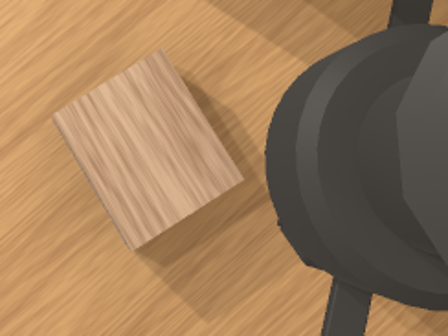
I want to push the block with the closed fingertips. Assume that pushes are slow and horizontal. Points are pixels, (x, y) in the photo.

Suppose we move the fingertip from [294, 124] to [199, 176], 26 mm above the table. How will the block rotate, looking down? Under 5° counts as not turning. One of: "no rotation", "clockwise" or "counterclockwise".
clockwise

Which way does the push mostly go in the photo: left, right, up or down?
left
